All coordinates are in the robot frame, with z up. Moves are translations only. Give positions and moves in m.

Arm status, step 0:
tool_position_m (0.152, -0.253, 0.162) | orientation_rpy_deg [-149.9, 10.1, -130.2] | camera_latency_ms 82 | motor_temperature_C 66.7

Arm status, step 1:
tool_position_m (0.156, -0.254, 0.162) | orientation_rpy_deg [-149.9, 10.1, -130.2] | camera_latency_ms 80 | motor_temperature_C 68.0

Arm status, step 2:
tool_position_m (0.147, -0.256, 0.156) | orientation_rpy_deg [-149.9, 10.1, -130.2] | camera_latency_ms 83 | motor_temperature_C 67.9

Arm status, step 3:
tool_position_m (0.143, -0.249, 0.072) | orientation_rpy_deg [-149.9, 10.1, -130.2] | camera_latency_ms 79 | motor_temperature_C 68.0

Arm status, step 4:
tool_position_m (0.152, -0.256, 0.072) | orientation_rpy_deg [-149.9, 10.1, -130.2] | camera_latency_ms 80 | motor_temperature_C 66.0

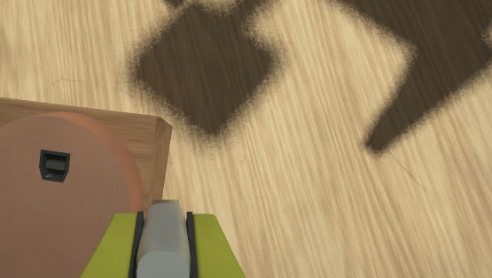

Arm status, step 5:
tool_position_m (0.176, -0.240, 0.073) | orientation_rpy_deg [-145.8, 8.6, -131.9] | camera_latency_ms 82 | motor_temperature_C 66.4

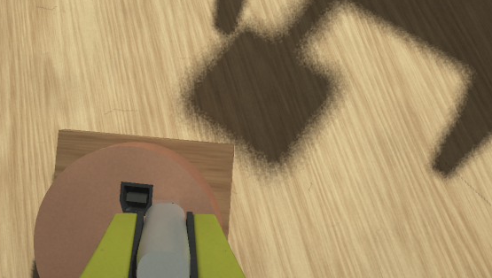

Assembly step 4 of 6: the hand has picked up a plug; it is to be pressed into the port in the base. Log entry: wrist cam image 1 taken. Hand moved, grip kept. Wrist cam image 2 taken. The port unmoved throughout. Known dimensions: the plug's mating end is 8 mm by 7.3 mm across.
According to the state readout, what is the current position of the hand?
(0.176, -0.240, 0.073)
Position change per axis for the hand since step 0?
(0.024, 0.013, -0.089)
